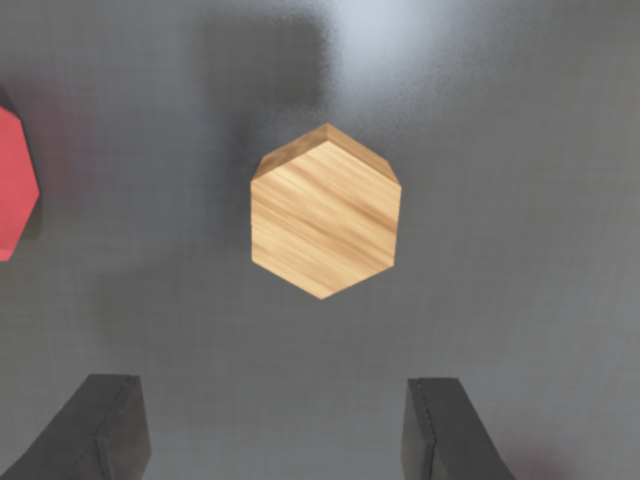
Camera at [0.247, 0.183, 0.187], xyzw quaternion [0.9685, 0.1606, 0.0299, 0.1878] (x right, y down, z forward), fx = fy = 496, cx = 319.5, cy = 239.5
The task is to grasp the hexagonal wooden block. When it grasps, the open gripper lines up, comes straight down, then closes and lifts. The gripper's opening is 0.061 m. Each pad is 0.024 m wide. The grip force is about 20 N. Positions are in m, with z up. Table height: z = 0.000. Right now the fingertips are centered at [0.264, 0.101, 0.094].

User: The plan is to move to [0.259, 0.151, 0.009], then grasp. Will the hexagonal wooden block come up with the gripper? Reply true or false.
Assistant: true
